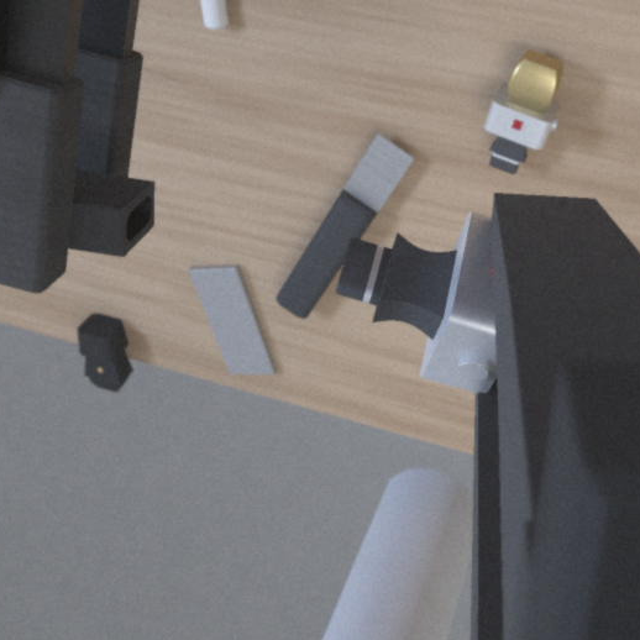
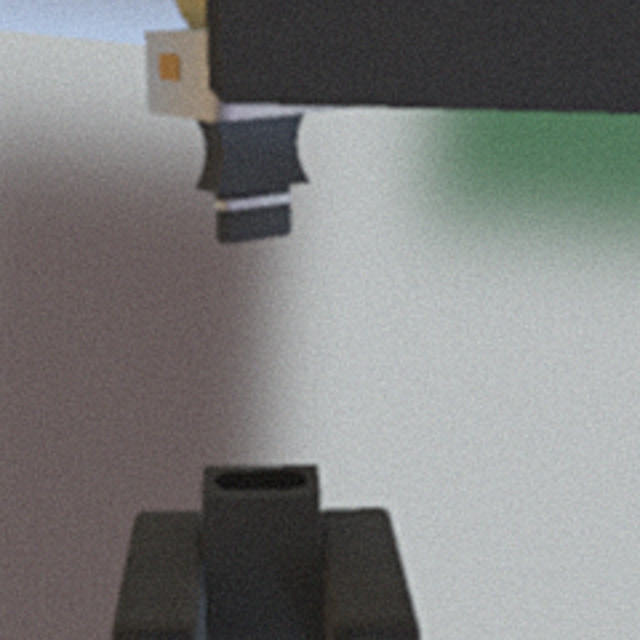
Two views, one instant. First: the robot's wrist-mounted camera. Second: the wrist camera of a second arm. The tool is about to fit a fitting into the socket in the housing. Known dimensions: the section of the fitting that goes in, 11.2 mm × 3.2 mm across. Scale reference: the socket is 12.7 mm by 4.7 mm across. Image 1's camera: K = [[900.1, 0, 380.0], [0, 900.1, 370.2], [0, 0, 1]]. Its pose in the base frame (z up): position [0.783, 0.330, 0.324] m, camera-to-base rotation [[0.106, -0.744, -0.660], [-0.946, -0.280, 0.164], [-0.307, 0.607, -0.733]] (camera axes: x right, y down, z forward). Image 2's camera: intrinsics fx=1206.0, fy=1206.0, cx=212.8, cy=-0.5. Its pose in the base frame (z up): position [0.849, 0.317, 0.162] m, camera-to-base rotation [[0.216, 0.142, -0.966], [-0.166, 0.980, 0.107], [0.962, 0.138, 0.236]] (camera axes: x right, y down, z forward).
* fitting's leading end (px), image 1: (343, 264)
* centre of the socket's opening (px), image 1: (139, 218)
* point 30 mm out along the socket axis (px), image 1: (324, 246)
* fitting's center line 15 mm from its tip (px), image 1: (432, 291)
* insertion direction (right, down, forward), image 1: [-0.99, -0.15, 0.01]
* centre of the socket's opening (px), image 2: (260, 480)
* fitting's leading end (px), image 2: (254, 238)
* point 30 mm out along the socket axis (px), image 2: (254, 269)
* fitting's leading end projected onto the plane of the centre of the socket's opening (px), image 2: (261, 470)
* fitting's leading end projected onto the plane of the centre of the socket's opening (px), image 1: (139, 233)

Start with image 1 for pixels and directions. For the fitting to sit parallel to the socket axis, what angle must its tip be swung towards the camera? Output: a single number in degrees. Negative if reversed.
-4

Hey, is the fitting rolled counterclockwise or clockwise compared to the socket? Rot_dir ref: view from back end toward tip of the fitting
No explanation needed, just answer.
counterclockwise

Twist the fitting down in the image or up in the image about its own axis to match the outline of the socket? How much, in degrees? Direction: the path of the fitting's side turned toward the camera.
30 deg up

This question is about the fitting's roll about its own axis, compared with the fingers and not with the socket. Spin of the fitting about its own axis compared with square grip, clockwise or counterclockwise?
counterclockwise

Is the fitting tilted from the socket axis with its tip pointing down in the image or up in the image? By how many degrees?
8 deg up

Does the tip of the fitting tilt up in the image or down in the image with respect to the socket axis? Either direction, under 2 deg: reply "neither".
up

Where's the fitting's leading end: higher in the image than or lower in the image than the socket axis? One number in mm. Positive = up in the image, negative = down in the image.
-2.5

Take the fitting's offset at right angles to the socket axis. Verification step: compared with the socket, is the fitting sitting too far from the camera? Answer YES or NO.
YES

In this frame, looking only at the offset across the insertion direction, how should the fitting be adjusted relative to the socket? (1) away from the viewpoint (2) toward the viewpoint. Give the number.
2

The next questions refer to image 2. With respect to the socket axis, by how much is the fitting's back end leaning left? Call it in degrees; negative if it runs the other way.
+1
